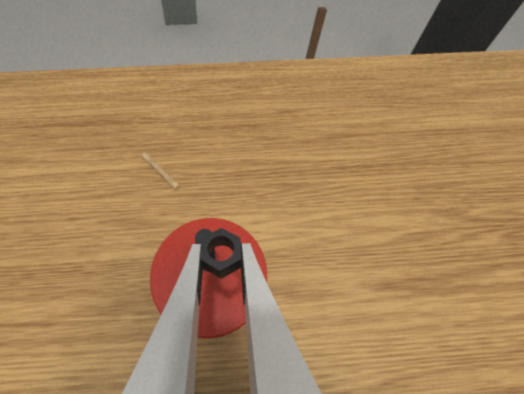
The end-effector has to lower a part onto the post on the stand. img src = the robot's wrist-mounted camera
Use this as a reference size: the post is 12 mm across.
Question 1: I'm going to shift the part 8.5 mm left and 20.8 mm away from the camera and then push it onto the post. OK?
Not yet. Tilt the part's rear end 2° right and 4° towards the camera, pivoting on its bottom. Then make that move, and push it straight on.
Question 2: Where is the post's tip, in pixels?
(204, 236)
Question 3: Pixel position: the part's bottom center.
(221, 257)
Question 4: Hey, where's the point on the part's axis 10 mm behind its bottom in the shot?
(220, 248)
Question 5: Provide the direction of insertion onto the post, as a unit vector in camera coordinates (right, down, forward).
[0.01, 0.64, 0.76]
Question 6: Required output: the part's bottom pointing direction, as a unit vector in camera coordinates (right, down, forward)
[0.06, 0.69, 0.72]
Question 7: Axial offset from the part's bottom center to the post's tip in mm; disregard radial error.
17.3 mm
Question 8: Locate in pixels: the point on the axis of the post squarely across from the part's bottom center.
(202, 223)
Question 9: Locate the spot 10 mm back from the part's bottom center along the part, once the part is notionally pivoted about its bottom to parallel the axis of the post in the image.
(221, 249)
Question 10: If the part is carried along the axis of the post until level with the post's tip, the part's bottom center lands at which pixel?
(222, 269)
